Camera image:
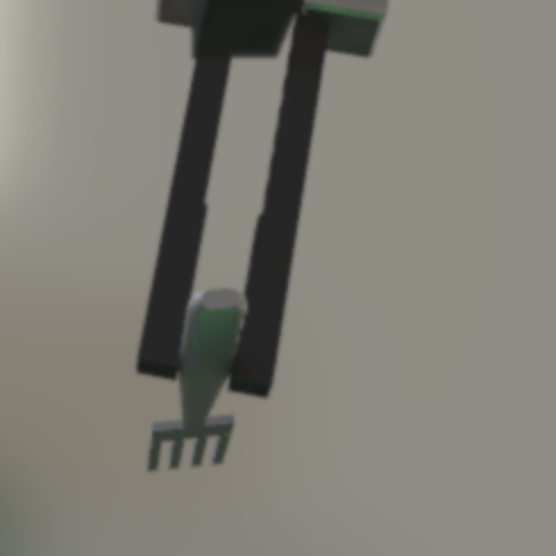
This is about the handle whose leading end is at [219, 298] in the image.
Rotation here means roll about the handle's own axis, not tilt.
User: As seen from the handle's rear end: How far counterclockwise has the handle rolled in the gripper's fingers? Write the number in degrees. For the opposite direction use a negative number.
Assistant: -18
